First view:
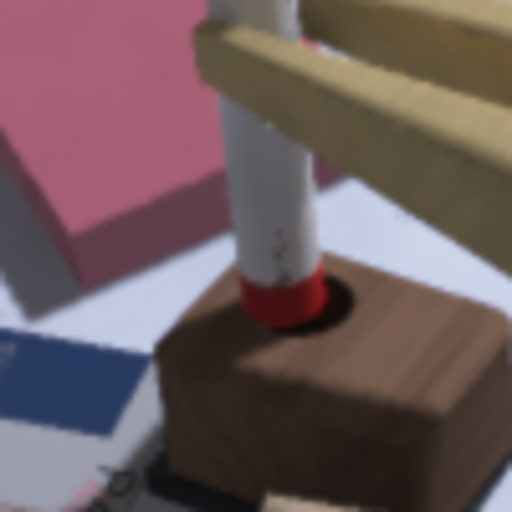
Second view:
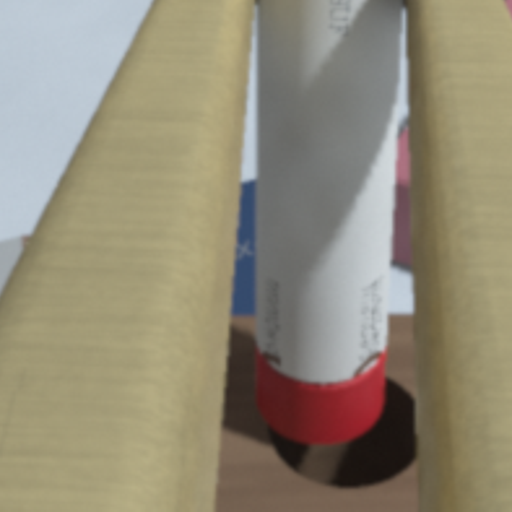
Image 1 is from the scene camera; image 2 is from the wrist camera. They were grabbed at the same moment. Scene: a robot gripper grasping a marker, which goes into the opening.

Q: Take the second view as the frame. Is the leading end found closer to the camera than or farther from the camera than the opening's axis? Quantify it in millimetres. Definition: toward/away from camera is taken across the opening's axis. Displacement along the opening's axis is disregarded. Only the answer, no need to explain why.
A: Farther, 2 mm
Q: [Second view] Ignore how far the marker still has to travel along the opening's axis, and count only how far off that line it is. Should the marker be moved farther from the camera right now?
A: No
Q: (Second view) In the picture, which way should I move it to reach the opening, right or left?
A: right
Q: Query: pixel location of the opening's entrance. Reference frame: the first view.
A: (304, 304)
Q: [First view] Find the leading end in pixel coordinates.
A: (283, 303)
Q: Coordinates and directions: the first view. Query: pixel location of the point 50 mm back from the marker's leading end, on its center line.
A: (260, 86)
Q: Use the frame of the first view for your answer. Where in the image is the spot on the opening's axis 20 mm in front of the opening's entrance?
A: (295, 220)
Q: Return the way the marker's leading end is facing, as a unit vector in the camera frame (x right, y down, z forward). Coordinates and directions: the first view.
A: [-0.06, 0.79, 0.61]
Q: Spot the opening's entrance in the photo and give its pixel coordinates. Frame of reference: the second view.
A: (346, 425)
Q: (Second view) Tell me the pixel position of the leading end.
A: (319, 401)
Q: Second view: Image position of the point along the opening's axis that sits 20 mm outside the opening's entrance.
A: (351, 297)
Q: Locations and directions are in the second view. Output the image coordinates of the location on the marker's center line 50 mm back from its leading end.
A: (328, 55)
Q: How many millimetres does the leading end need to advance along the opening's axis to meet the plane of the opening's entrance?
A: 2 mm
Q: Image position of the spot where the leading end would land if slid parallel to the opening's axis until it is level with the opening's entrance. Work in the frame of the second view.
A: (319, 411)
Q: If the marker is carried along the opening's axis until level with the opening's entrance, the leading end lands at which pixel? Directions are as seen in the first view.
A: (284, 310)
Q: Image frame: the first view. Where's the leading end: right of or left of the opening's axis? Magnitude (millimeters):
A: Left, 4 mm
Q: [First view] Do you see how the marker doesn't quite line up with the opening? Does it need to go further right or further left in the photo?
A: It needs to go further right.
